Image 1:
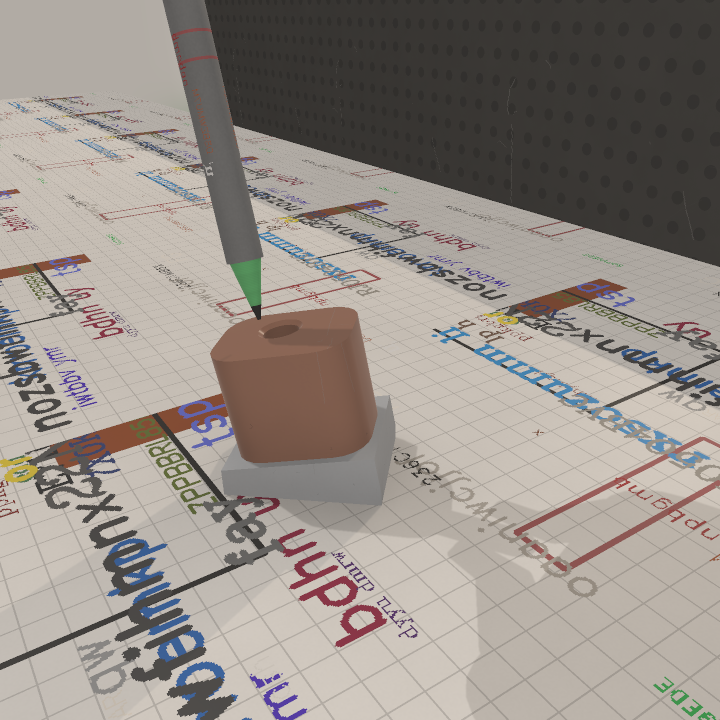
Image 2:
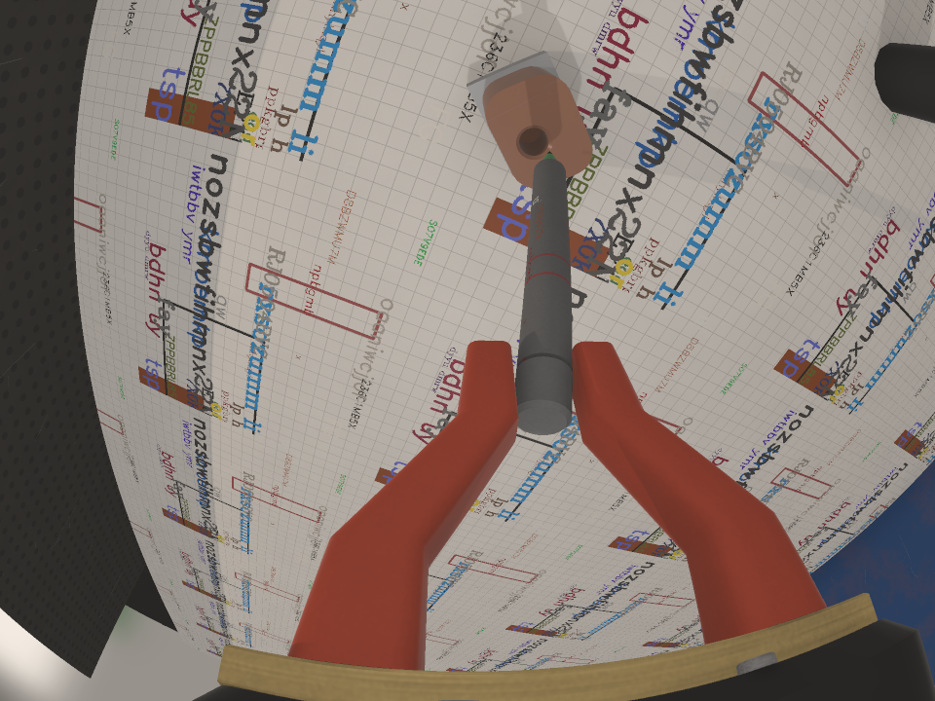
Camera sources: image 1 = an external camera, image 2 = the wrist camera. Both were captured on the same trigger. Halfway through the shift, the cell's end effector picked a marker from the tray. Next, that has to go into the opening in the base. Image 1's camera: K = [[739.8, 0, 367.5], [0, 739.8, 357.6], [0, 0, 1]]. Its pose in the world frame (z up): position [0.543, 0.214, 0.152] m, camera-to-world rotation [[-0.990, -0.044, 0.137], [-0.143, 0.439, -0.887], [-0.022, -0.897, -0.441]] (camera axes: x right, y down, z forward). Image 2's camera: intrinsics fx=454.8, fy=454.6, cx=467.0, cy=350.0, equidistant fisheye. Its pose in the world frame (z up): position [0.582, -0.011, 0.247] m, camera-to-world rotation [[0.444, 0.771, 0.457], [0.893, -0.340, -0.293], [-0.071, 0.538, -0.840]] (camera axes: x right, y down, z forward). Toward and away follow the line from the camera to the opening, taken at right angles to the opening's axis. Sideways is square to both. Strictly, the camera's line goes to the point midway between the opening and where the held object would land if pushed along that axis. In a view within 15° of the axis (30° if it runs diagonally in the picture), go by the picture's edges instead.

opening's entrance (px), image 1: (280, 328)
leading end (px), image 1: (259, 319)
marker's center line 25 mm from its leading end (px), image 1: (241, 244)
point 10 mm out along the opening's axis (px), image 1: (273, 301)
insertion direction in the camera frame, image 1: [0.18, 0.89, 0.41]
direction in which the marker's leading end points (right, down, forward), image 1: [0.20, 0.95, 0.22]
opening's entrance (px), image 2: (534, 142)
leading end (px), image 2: (549, 152)
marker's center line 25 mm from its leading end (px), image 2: (549, 178)
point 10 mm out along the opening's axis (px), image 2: (537, 148)
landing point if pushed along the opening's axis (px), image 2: (547, 149)
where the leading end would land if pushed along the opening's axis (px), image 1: (263, 335)

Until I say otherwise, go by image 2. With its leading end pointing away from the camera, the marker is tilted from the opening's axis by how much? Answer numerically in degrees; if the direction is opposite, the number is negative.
-2

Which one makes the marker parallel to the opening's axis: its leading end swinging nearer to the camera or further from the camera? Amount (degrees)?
2° further

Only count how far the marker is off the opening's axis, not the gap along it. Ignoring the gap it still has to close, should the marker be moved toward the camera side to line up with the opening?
Yes

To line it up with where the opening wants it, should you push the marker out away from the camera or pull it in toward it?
Pull in

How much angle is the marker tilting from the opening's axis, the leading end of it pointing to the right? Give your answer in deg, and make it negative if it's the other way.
11

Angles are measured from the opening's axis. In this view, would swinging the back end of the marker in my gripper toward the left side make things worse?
Yes

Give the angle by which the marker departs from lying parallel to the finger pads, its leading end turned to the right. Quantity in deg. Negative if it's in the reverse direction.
9

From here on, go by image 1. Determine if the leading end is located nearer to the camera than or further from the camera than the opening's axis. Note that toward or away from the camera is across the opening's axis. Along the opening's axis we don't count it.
nearer
